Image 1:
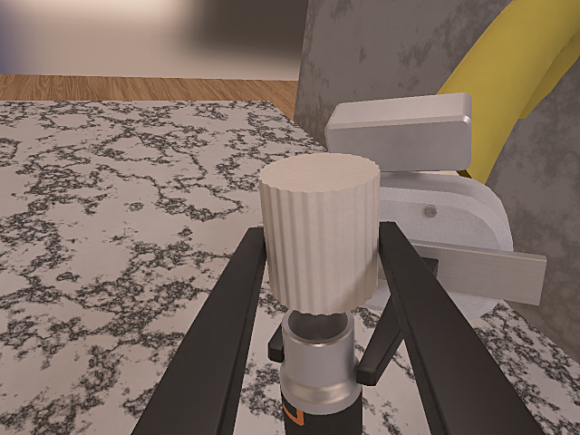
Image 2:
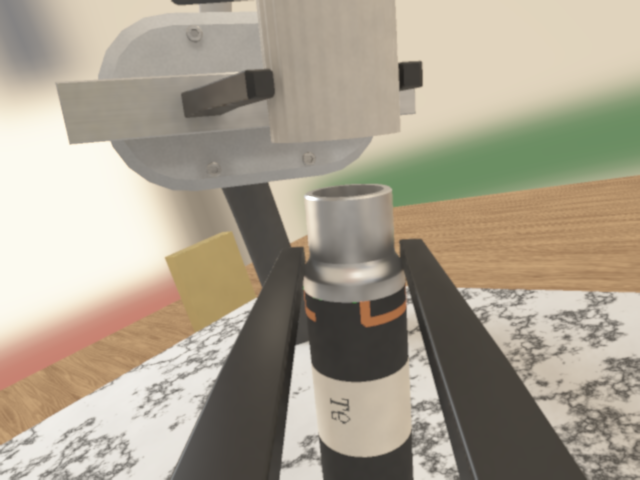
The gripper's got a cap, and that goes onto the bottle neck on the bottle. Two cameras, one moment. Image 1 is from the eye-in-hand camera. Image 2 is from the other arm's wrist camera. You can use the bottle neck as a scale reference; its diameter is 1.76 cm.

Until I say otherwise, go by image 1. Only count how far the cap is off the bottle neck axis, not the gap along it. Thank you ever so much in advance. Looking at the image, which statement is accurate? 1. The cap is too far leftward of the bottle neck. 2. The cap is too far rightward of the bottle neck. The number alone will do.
2

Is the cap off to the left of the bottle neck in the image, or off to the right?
It's off to the right.
